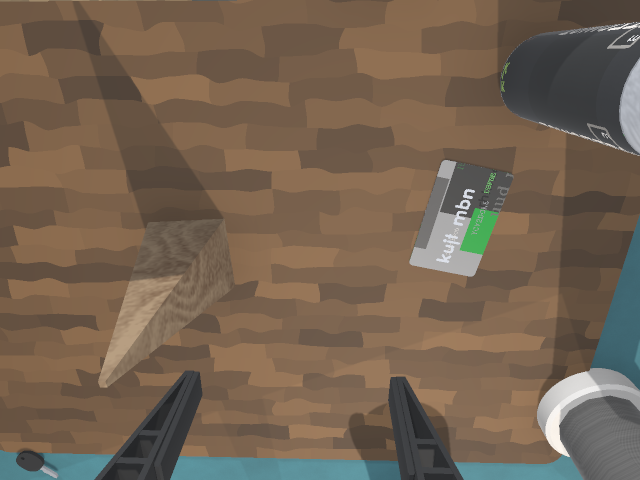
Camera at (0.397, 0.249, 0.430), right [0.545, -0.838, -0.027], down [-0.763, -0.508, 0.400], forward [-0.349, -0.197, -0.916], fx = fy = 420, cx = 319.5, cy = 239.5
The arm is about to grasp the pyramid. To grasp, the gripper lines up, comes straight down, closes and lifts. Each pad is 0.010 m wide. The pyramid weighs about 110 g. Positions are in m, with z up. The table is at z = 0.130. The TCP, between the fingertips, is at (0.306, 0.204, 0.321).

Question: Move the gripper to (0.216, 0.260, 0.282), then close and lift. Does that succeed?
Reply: No

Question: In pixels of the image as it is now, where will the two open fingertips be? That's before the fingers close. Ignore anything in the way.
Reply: (31, 395) and (164, 398)

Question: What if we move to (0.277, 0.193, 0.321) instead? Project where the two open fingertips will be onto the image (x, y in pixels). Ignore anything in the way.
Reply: (191, 447) and (363, 452)

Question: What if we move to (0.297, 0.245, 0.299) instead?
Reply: (107, 307) and (276, 312)
